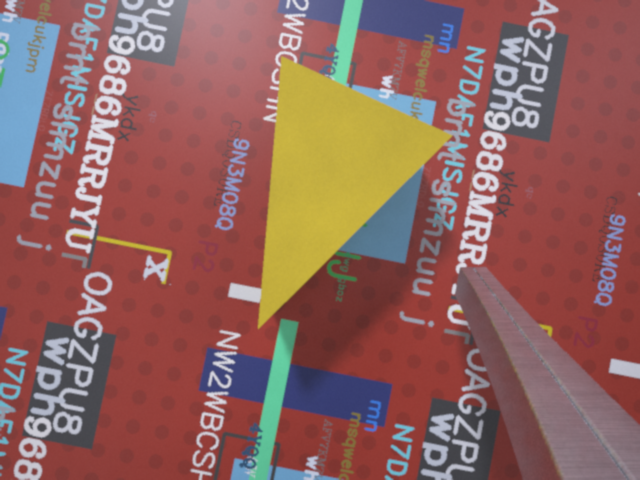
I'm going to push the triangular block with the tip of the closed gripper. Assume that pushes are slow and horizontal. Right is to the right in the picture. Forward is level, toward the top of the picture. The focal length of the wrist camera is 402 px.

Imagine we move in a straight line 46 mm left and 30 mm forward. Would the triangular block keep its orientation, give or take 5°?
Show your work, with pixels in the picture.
The push goes from (468, 279) to (334, 189).
In the picture, it goes mostly left.
The center of mass is at (328, 183).
The push's line passes through the center of mass.
Pushing left, through the center of mass, slides it with almost no turn.
Answer: Yes
